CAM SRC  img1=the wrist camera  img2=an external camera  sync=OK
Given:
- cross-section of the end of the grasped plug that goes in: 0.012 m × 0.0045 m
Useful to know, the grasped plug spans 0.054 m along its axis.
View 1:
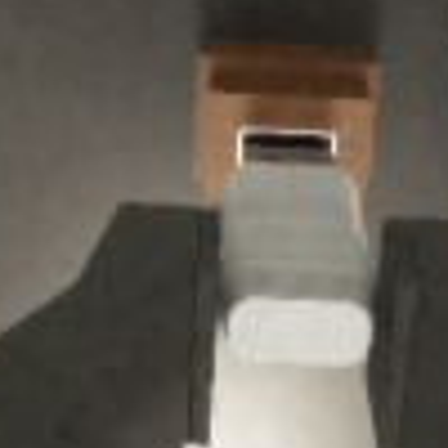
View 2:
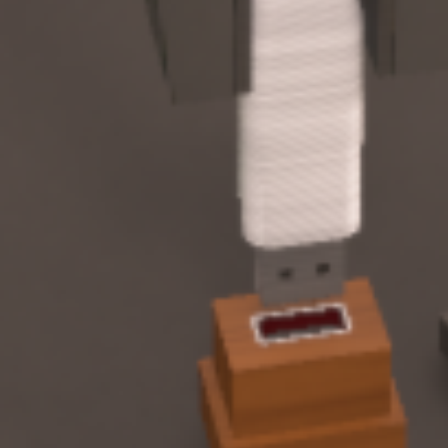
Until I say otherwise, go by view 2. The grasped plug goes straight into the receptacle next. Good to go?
Yes. It's lined up and straight, so guide it straight in.
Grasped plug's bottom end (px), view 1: (287, 163)
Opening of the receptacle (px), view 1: (286, 150)
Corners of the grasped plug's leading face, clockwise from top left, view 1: (244, 145), (332, 149), (329, 181), (242, 177)
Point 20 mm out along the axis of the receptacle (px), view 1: (289, 198)
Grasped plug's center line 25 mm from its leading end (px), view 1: (291, 228)
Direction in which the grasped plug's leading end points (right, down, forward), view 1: [0.02, -0.48, 0.88]
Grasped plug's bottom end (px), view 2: (300, 291)
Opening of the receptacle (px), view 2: (301, 323)
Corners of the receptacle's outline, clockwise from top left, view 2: (255, 318), (340, 306), (347, 329), (261, 341)
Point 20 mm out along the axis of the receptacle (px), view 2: (300, 215)
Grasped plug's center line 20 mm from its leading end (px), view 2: (300, 181)
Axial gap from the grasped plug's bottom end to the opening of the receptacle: 6.0 mm
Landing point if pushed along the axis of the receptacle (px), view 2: (300, 323)
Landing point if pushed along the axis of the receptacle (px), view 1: (286, 150)
